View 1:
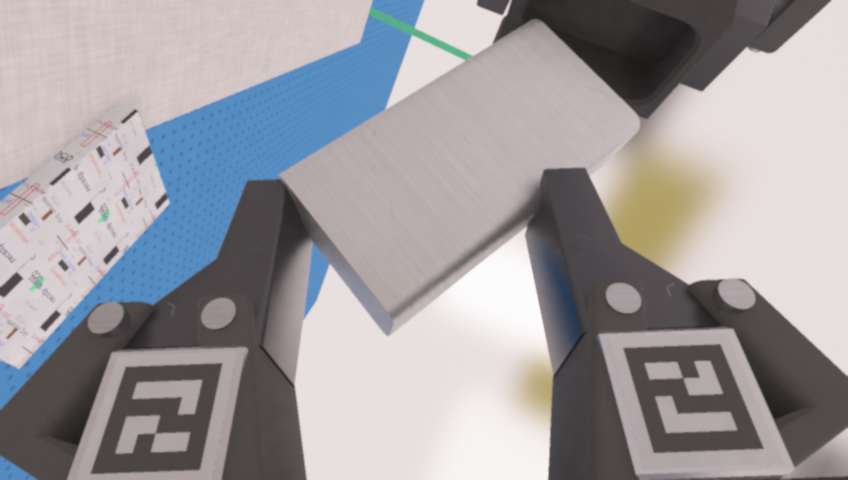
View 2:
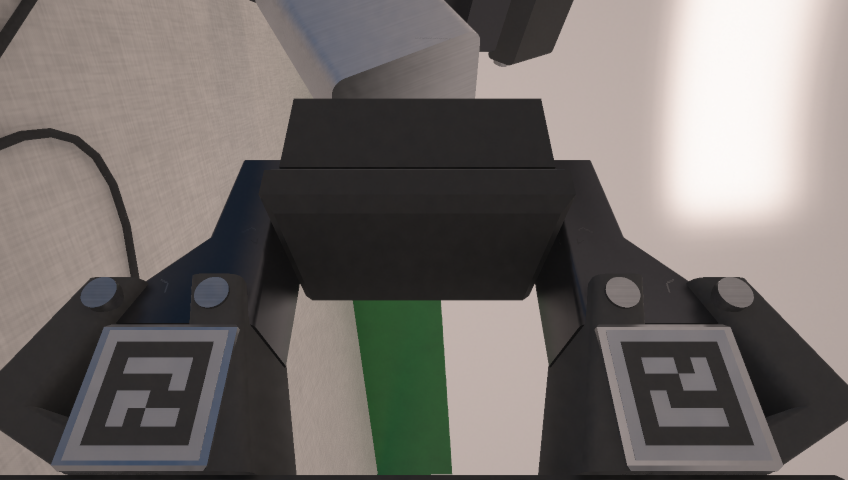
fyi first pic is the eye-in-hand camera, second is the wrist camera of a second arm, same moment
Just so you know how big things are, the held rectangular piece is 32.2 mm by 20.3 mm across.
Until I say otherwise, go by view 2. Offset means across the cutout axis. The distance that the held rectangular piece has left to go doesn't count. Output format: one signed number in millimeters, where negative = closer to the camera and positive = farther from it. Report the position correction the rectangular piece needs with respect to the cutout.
3.2

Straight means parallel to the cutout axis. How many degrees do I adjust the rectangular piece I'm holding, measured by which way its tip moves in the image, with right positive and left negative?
-28°

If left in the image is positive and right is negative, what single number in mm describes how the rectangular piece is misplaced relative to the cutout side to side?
+1.4 mm

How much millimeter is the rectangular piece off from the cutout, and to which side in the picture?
1.4 mm to the left
